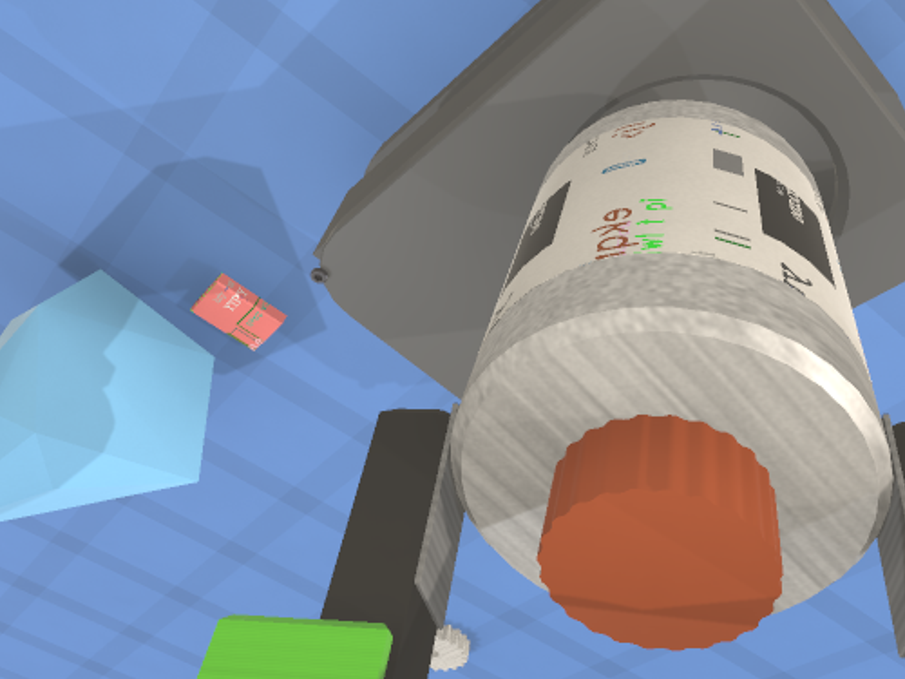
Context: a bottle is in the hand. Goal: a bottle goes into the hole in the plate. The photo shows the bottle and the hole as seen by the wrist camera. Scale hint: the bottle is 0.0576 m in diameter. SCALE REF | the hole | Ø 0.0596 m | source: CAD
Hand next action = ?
Tilt the bottle's rear end 6° away from the camera, pivoting on its leading end. Shift the bottle 4.4 mm right and 3.5 mm away from the camera. Then guide it straight in.
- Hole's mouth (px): [696, 210]
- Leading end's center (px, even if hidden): [675, 232]
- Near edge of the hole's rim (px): [693, 84]
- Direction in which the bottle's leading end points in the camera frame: [0.14, -0.52, 0.84]
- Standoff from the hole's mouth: 12.5 mm
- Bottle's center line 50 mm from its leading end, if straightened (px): [677, 420]
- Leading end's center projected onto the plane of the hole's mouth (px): [675, 198]
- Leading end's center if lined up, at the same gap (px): [697, 245]
